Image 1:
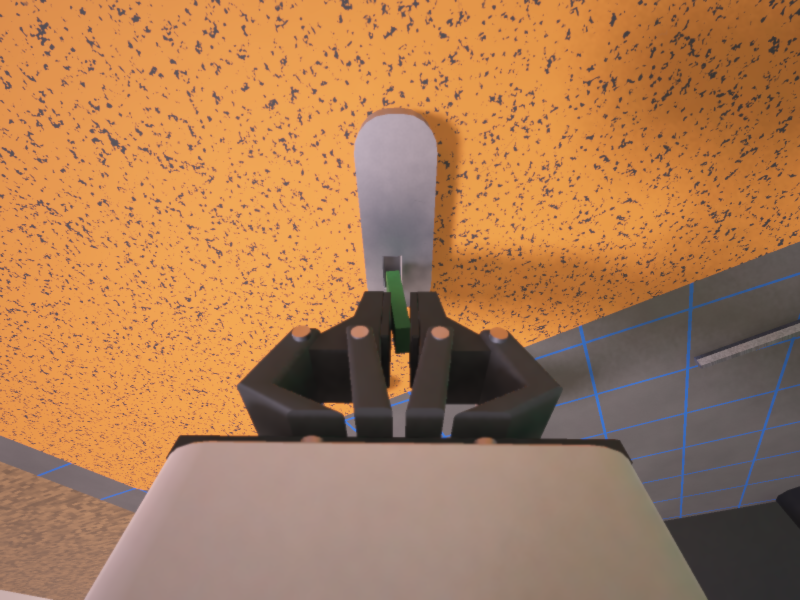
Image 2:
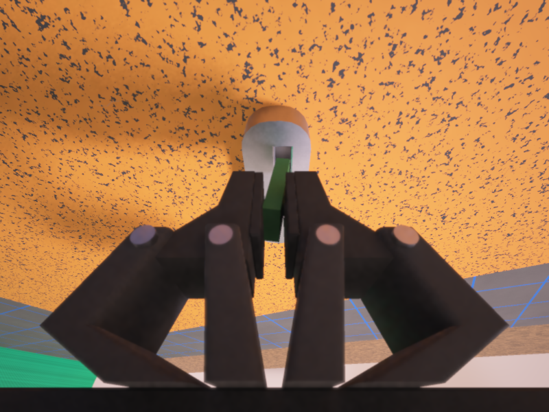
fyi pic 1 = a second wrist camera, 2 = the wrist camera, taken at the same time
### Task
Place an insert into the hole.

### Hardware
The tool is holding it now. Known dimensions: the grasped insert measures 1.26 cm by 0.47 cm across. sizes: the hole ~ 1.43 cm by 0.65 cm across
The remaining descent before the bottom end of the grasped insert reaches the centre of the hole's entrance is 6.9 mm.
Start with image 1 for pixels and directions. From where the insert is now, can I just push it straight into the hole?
No. Tilt the insert's rear end 7° left and 6° closer to the camera, pivoting on its leading end. Then slide it straight in.
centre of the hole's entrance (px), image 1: (392, 273)
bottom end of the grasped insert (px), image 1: (392, 284)
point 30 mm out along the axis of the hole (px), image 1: (392, 324)
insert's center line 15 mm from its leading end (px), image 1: (397, 312)
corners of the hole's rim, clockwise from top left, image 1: (383, 257), (400, 256), (401, 287), (385, 288)
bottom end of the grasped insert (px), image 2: (282, 173)
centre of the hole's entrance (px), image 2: (282, 163)
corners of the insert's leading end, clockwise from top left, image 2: (276, 157), (289, 158), (288, 188), (276, 187)
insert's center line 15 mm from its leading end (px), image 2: (277, 198)
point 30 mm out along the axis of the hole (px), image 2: (282, 223)
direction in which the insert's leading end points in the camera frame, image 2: [0.14, -0.64, 0.76]
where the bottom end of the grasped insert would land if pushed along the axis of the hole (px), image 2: (282, 162)
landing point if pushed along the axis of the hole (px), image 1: (392, 273)
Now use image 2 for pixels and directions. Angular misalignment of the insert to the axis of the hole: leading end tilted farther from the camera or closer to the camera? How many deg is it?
6° farther
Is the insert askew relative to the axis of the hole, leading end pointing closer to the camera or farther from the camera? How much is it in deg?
6° farther
